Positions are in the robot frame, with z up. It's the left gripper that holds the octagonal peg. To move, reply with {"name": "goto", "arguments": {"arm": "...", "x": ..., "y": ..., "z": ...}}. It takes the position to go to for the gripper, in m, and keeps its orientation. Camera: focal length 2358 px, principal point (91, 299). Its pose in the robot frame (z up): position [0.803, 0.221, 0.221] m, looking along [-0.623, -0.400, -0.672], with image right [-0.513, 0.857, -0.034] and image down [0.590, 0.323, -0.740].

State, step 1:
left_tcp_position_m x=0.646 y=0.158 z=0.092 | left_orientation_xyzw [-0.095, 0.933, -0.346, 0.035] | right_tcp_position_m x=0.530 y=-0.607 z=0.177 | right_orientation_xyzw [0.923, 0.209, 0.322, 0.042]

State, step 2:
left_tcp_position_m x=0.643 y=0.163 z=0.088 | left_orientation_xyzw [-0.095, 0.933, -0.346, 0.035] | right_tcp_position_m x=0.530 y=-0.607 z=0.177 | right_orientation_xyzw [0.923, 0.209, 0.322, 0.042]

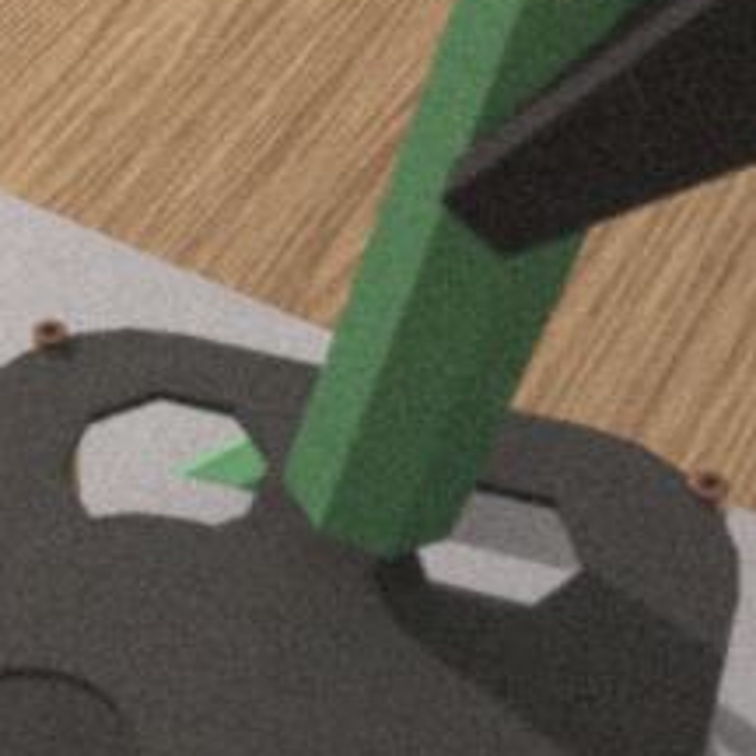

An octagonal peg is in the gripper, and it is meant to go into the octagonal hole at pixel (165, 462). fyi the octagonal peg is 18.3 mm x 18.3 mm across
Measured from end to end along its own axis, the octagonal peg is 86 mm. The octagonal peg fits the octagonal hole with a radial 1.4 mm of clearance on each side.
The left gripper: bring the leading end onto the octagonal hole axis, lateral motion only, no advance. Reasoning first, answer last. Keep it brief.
Now at x=0.643 y=0.163 z=0.088
Move by x=0.004 y=-0.023 z=0.000
x: 0.643 + 0.004 = 0.647
y: 0.163 - 0.023 = 0.140
z: 0.088 + 0.000 = 0.088
Answer: {"name": "goto", "arguments": {"arm": "left", "x": 0.647, "y": 0.140, "z": 0.088}}

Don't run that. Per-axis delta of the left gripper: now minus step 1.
x=-0.003 y=0.005 z=-0.004

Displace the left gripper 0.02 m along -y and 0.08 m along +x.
{"name": "goto", "arguments": {"arm": "left", "x": 0.723, "y": 0.143, "z": 0.088}}

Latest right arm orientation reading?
[0.923, 0.209, 0.322, 0.042]
